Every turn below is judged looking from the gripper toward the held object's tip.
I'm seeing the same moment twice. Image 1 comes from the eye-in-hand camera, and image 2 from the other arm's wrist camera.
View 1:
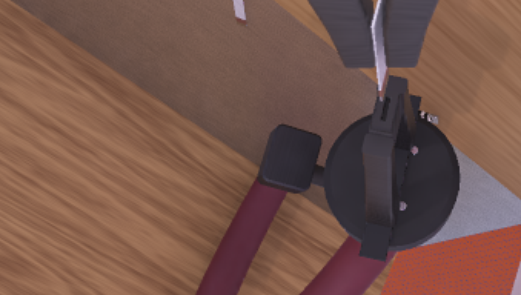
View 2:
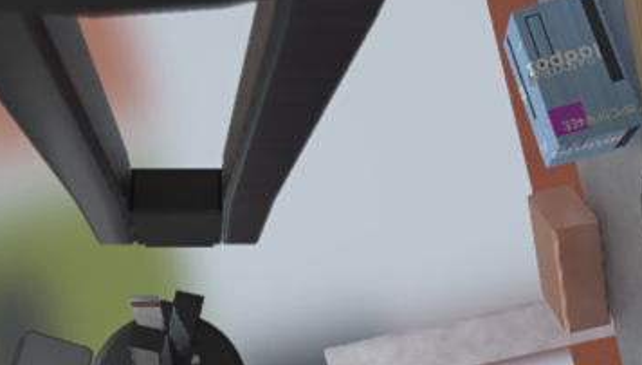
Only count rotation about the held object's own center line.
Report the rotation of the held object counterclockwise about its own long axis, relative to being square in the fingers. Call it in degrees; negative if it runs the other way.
-13.0
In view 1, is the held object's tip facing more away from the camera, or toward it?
Away
